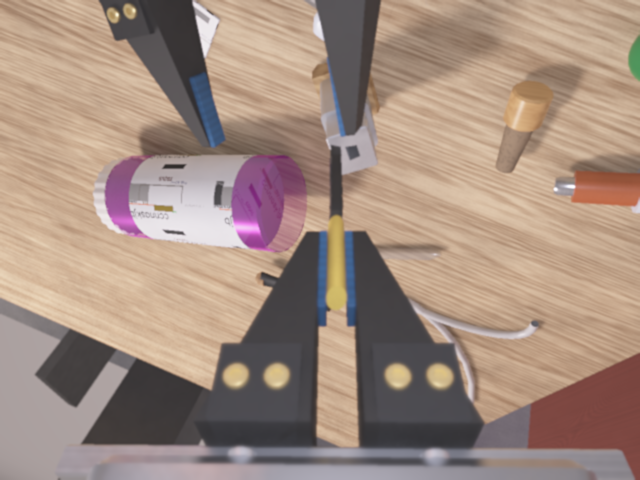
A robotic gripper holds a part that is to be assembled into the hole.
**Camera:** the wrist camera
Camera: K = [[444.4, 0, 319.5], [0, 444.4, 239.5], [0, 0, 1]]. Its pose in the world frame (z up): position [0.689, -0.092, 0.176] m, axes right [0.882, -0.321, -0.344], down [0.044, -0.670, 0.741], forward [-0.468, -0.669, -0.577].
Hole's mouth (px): (352, 152)
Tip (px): (335, 152)
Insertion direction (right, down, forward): [-0.02, -0.70, 0.71]
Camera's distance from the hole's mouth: 20.5 cm
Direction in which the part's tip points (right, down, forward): [0.03, -0.57, 0.82]
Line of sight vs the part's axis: 23 deg
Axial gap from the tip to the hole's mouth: 0.0063 m
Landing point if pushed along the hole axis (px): (334, 144)

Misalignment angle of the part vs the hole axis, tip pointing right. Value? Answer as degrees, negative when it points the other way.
1

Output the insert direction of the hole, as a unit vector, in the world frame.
[-0.38, 0.00, -0.92]

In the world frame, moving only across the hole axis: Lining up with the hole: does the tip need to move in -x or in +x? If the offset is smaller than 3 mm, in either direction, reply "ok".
+x

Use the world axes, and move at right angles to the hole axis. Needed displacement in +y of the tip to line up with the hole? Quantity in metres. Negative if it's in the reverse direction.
-0.0067

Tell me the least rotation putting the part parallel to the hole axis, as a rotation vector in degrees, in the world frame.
[10, -1, -4]

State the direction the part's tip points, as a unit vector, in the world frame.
[-0.39, -0.18, -0.90]

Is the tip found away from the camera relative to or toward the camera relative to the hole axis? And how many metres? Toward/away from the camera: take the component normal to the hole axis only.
Toward, 0.0053 m

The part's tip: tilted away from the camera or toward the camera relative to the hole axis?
Away

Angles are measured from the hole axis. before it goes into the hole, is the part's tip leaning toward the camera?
no

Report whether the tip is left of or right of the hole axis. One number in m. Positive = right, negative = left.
-0.0077

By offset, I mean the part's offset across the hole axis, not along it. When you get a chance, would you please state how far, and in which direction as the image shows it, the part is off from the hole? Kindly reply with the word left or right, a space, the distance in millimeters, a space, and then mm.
left 7.7 mm

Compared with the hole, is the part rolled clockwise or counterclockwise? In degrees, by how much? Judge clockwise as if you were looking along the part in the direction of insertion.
Clockwise, 21 deg

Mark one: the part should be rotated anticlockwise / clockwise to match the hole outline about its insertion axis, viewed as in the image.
anticlockwise
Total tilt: 10 deg
